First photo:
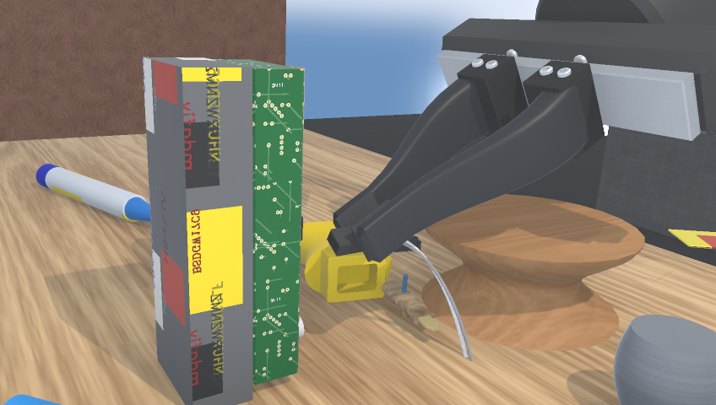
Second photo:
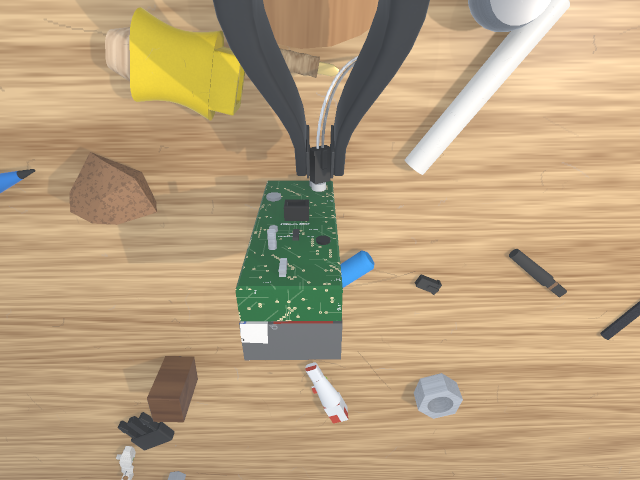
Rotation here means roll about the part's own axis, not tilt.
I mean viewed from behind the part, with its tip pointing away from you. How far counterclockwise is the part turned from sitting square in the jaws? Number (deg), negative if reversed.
29.8
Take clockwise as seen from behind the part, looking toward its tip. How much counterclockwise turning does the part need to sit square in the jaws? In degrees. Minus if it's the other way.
-29.8
